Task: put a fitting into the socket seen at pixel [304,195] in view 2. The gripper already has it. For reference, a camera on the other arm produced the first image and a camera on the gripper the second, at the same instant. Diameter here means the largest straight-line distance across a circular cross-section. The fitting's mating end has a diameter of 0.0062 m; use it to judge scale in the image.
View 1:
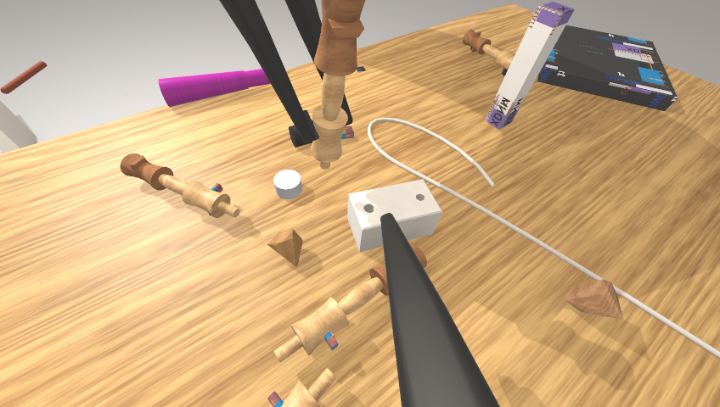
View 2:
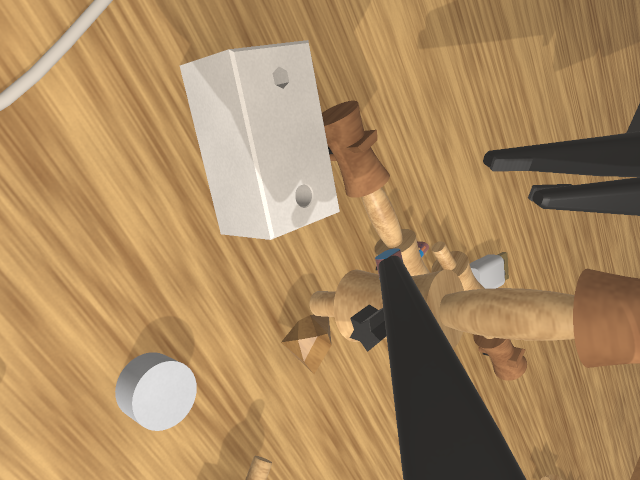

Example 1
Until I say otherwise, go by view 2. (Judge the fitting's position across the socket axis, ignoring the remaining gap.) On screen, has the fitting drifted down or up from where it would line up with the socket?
Down
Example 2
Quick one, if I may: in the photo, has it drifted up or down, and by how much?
Down, 28.4 mm
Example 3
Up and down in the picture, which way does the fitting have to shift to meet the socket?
Up
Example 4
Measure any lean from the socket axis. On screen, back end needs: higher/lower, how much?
Lower, 7°
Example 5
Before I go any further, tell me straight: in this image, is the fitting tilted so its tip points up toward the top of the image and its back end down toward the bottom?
No
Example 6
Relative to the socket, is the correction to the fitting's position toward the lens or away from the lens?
Away from the lens
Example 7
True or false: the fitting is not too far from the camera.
True
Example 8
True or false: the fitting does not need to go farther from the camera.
False
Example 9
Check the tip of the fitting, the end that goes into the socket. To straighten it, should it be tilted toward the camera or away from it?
Away from it
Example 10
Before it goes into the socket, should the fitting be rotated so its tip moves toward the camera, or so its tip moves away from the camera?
It should be rotated so its tip moves away from the camera.
